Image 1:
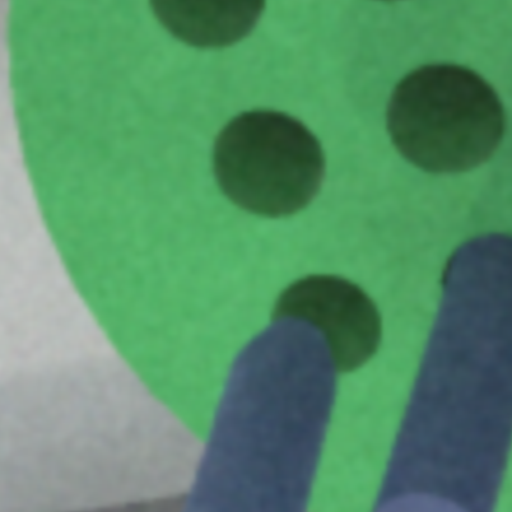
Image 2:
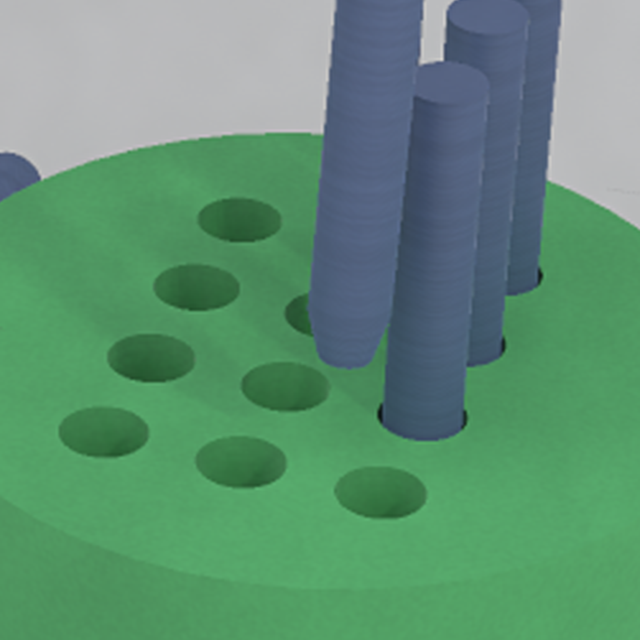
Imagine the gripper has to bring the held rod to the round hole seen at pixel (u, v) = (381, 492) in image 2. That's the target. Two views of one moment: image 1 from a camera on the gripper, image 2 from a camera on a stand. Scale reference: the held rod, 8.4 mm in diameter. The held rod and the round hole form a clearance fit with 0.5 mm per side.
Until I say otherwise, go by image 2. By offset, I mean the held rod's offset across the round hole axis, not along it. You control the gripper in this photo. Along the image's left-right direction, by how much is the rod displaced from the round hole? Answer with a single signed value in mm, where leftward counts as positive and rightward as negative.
+5 mm
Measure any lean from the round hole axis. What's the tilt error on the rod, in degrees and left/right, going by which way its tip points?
2° left
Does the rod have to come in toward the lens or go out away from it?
in
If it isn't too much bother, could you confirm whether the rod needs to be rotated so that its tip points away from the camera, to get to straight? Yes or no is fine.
Yes
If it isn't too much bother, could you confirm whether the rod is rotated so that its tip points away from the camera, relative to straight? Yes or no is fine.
No
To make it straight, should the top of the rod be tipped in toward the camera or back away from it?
It should be tipped 2 degrees in toward the camera.
